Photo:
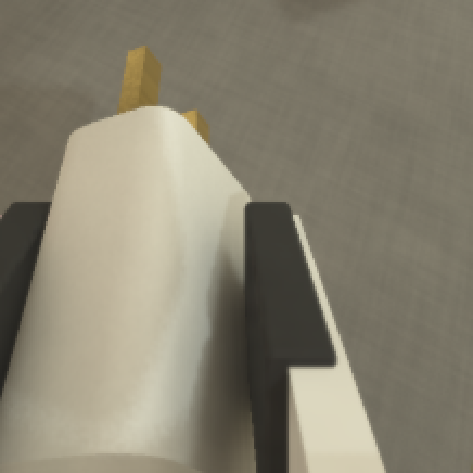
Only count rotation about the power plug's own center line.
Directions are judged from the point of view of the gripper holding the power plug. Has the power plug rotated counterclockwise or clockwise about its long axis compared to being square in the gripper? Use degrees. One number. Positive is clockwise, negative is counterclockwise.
-25
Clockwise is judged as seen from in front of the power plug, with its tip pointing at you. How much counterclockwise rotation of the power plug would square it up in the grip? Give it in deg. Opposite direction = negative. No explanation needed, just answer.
25
